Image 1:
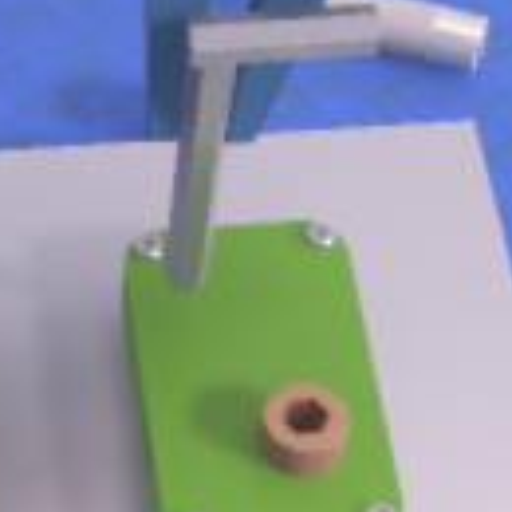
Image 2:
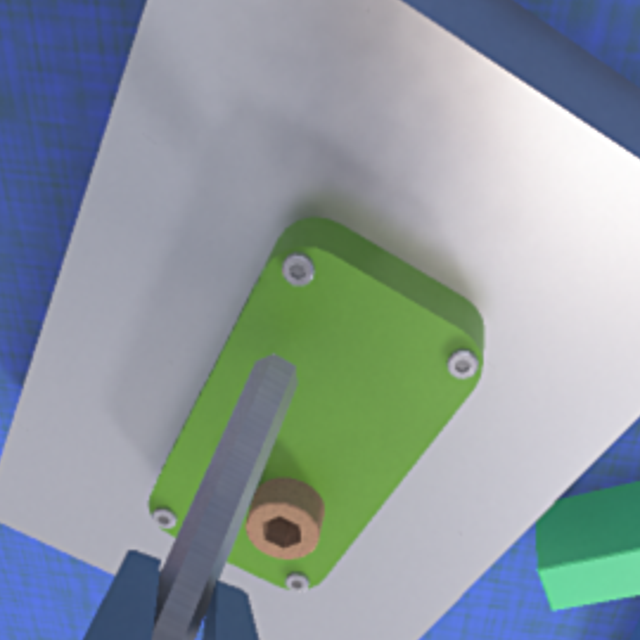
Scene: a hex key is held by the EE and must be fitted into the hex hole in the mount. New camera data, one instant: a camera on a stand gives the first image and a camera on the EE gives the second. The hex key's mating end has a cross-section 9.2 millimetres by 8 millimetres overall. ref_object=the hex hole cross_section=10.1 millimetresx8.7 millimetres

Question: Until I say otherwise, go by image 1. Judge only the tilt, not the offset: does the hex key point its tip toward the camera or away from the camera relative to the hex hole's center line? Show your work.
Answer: Tip at (184, 275)
50 mm back along its center line: (201, 141)
If it were straight, that would be at (202, 107)
The difference has a component of 31.7 px toward the camera
At about 3.84 px/mm, that's 31.7 / 3.84 = 8.3 mm
Its rear end leans asin(8.3 / 50) = 10° that way, so its tip points away from the camera
Final answer: Away
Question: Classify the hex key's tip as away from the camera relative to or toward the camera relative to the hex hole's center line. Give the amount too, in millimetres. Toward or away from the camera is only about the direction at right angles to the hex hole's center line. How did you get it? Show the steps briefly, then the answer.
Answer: Image 1: tip at (184, 275), hex hole at (305, 416)
Image 2: tip at (277, 371), hex hole at (281, 532)
Let g be the gap along the axis, d the offset away from image 1's camera, and s the offset to the right in image 1
s ≈ -27.7 mm
In image 1 it looks 24.8 mm out along the axis: 0.62 g + 0.79 d + 0.03 s = 24.8
In image 2 it looks -29.8 mm out along the axis: 0.68 g - 0.65 d + 0.35 s = -29.8
Solving: g = 0.8 mm, d = 31.8 mm
Final answer: Away, 31.8 mm
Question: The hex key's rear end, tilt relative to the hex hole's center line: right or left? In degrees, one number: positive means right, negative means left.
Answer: 1
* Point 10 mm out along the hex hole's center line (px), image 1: (310, 385)
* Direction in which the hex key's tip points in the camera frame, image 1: [0.02, 0.45, 0.89]
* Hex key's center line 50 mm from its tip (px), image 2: (194, 566)
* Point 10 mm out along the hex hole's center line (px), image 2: (273, 562)
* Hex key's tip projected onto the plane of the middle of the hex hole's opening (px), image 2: (278, 369)
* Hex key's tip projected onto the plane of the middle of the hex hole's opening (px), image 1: (184, 277)
